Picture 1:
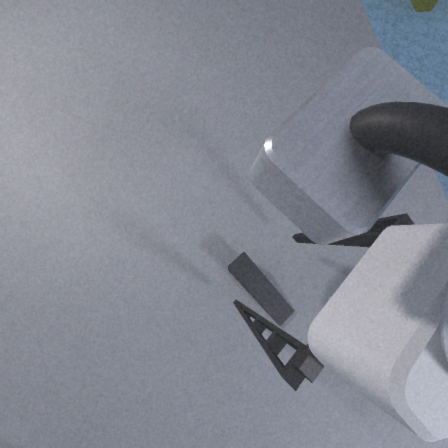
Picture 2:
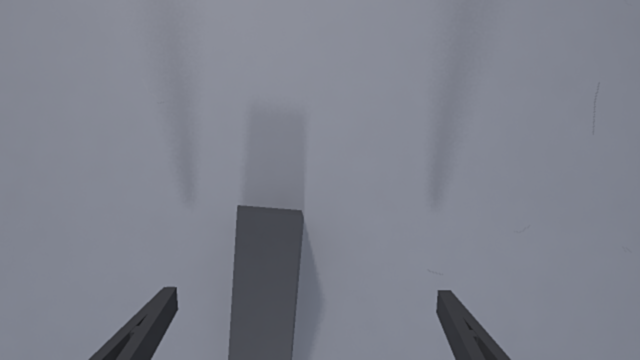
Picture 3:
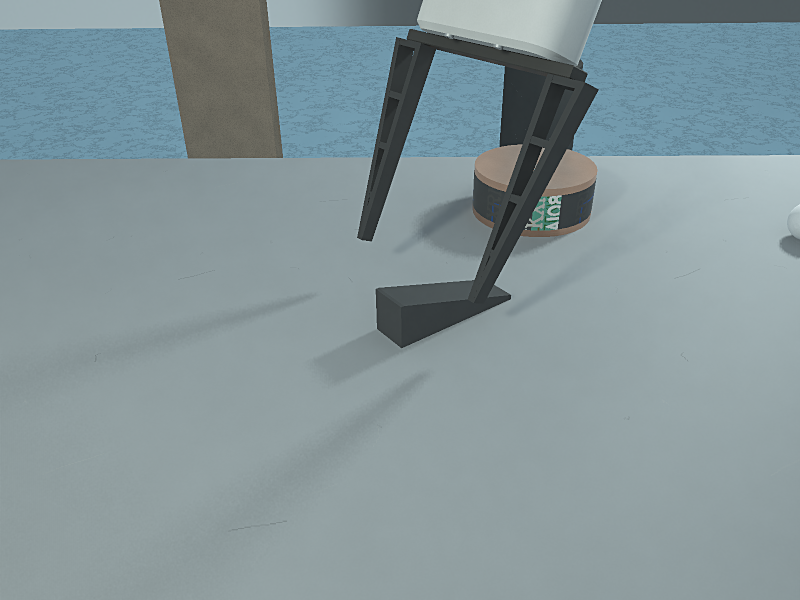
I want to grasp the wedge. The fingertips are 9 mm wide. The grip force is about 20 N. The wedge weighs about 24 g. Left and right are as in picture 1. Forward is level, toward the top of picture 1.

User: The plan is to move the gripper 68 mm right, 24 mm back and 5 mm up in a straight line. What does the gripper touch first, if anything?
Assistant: Nothing
